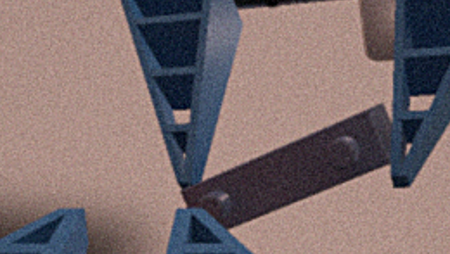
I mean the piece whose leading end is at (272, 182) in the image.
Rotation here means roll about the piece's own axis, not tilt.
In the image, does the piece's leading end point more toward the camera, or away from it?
Toward
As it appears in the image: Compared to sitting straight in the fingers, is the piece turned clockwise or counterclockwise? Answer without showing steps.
Counterclockwise
